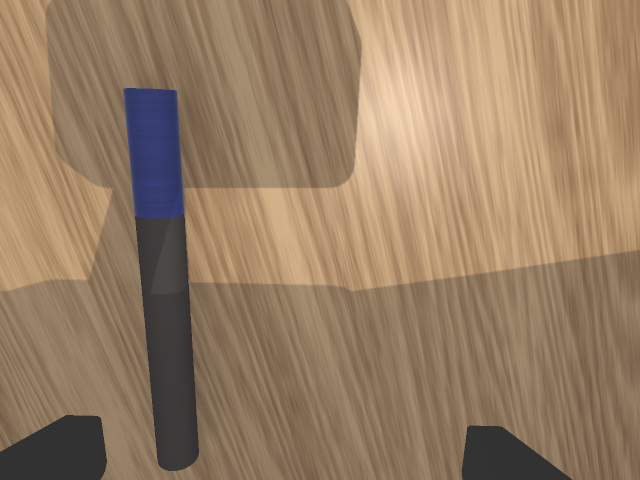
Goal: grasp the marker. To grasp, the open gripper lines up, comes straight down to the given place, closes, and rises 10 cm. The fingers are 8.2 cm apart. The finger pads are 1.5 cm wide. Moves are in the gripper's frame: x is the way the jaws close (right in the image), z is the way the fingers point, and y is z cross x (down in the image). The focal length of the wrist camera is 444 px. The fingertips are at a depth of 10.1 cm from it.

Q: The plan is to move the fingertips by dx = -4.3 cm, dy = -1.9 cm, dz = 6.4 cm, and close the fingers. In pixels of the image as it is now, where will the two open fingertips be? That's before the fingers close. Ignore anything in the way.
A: [64, 265] and [293, 270]

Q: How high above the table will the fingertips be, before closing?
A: 0.7 cm

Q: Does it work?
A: Yes.

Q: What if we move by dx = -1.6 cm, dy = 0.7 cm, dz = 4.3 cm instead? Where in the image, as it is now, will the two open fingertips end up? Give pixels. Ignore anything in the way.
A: [121, 363] and [374, 369]

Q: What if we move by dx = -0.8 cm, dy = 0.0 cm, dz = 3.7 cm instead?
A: [137, 354] and [402, 360]
